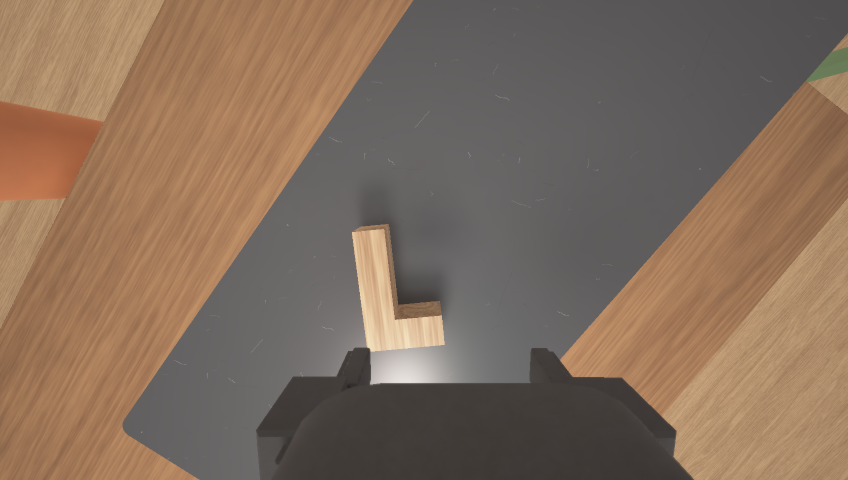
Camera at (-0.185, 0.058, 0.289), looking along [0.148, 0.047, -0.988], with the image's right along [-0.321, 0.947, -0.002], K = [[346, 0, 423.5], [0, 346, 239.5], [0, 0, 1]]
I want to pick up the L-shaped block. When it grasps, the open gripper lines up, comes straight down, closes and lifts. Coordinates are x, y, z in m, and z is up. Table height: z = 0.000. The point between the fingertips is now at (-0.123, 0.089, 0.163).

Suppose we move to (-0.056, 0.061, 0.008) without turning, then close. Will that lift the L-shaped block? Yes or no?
No

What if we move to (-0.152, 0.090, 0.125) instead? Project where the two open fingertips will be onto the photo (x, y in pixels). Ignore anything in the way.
(402, 271) and (530, 271)

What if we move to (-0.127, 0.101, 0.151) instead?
(403, 350) and (550, 350)

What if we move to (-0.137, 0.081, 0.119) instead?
(376, 290) and (497, 290)

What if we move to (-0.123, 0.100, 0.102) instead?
(405, 314) and (515, 314)

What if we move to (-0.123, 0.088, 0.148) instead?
(373, 345) and (516, 345)

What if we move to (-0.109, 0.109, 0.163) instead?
(407, 409) and (562, 409)

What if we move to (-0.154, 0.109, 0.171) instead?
(444, 312) and (618, 313)

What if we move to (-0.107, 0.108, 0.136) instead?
(406, 376) and (536, 376)
